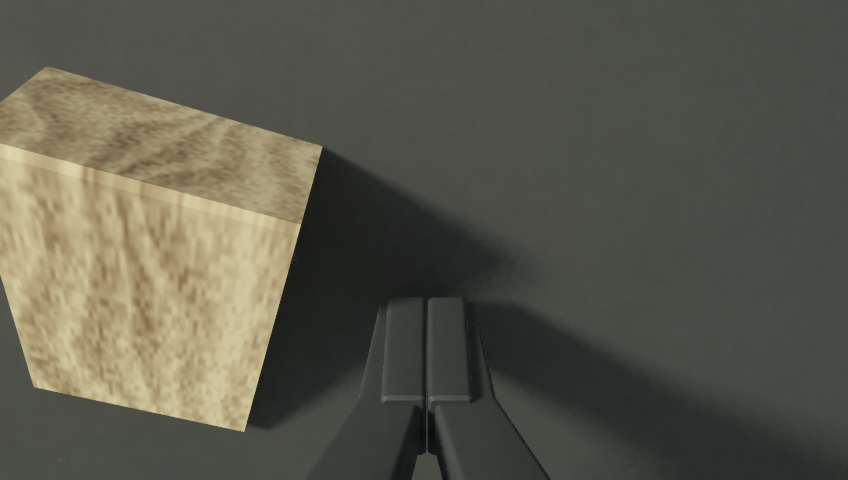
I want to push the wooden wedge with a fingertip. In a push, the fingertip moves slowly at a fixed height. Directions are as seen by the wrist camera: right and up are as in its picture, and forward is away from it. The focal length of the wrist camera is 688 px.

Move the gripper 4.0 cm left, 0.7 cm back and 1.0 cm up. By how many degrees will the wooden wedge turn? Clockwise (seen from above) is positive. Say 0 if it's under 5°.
0

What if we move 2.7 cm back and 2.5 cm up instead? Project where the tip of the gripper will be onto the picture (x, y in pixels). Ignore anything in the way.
[428, 174]
